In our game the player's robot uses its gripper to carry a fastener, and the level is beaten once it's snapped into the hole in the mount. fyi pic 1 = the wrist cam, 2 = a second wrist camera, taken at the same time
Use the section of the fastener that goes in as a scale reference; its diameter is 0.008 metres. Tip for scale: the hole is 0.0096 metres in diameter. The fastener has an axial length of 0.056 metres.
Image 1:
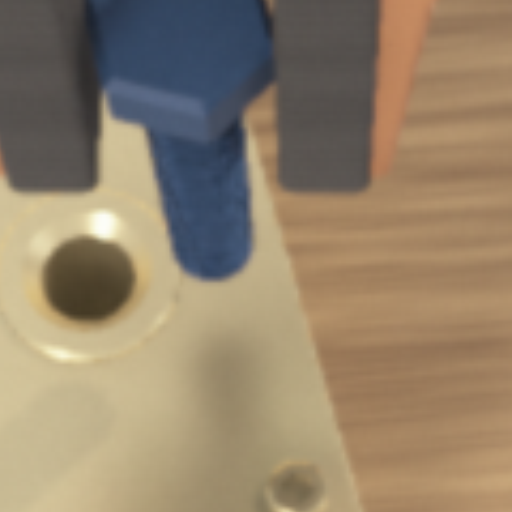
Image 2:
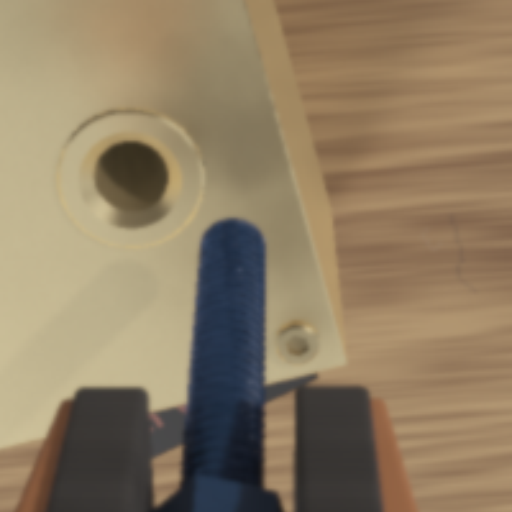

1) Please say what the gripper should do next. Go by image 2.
Tilt the fastener's back end 8° to the near side, pivoting on its leading end. Shift the fastener 13.5 mm left and 0.7 mm to the near side. Then slide it straight in.
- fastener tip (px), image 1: x=212, y=243
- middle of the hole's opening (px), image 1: x=86, y=271
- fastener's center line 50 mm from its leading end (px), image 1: x=183, y=50
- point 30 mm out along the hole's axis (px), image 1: x=54, y=132
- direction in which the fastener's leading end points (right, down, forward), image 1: [0.00, 0.18, 0.98]
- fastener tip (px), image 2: x=232, y=245
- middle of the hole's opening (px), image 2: x=130, y=180
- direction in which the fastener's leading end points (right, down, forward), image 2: [0.00, -0.65, 0.76]
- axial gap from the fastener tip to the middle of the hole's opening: 13.8 mm
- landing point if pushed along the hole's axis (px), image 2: x=235, y=203
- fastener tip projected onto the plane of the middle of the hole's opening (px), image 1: x=218, y=301
